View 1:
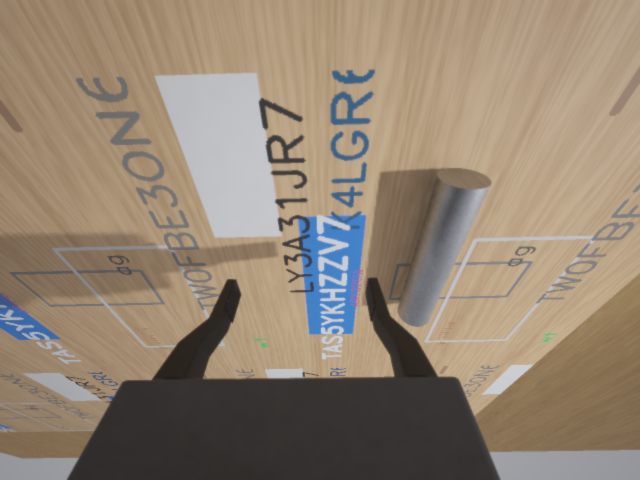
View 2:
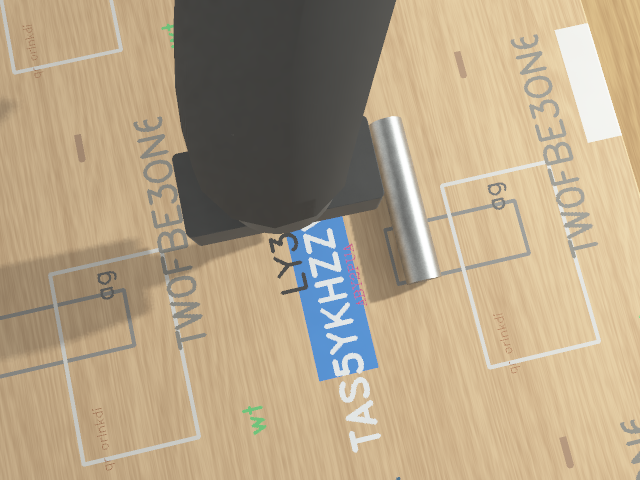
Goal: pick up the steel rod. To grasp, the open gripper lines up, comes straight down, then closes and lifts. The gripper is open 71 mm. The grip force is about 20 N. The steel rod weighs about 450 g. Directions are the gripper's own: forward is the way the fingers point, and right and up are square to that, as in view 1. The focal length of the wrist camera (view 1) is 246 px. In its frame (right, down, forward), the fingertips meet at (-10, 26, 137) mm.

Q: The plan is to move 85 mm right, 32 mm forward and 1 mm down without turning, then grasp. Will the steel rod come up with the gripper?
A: Yes.

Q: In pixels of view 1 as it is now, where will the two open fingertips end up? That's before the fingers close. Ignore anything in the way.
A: (379, 248) and (487, 247)
